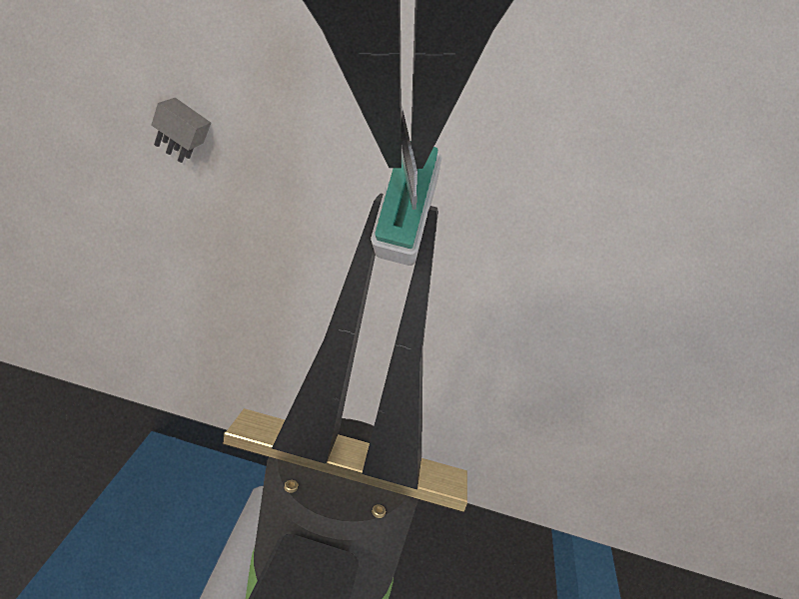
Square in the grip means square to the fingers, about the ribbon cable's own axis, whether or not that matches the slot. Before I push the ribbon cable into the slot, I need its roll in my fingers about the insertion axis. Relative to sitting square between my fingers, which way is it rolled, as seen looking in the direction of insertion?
Counterclockwise

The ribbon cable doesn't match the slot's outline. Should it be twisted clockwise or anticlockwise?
clockwise

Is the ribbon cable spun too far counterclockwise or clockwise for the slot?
Counterclockwise

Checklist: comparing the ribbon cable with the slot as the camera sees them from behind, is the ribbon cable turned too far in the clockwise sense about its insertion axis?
No

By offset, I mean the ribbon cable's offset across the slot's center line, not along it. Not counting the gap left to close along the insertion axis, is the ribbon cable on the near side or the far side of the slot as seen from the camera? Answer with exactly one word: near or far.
far

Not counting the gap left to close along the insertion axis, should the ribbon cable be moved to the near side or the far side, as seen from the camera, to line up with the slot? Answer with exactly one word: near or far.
near
